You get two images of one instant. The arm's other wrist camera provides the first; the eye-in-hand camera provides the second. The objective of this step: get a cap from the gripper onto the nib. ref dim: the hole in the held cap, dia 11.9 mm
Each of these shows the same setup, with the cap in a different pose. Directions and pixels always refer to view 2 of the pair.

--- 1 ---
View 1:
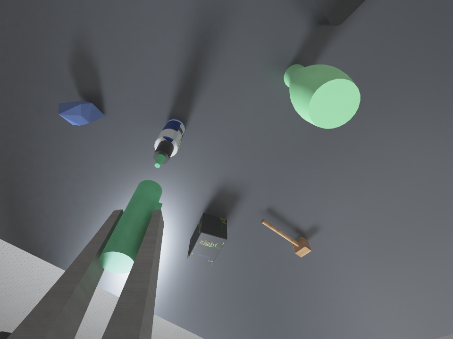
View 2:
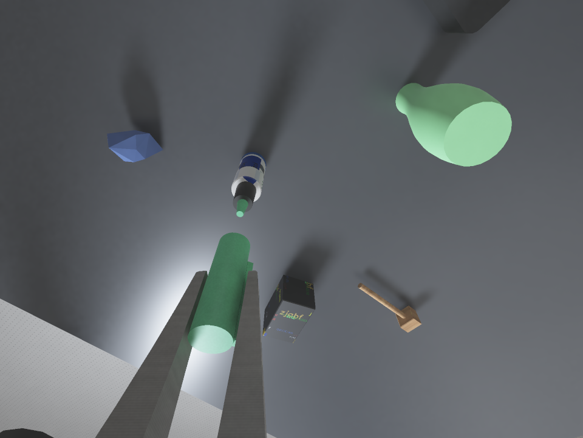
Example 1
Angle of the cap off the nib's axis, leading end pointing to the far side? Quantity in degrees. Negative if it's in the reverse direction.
0
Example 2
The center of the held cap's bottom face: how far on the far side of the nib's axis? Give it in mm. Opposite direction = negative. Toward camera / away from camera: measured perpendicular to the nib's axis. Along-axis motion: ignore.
4.0
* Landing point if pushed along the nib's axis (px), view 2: (240, 221)

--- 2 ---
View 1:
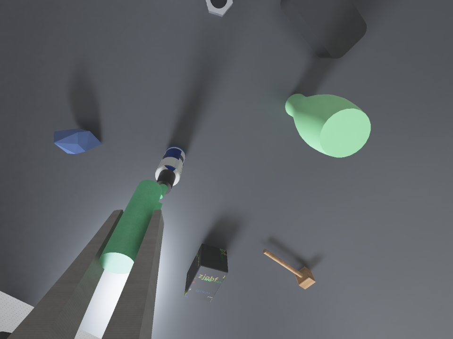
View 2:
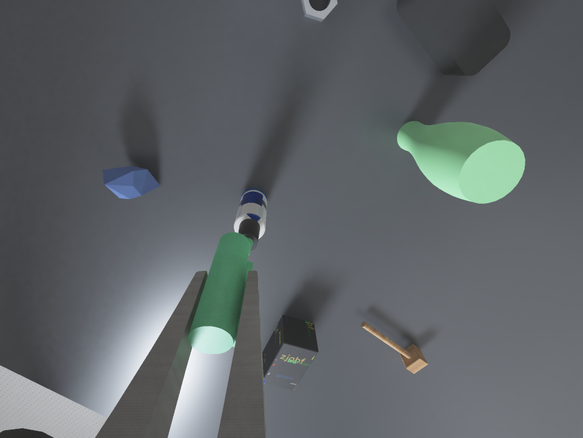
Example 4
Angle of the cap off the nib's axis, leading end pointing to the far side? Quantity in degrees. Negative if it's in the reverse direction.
-7
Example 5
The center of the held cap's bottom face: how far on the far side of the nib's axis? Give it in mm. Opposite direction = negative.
-5.8
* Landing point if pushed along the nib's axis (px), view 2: (235, 241)
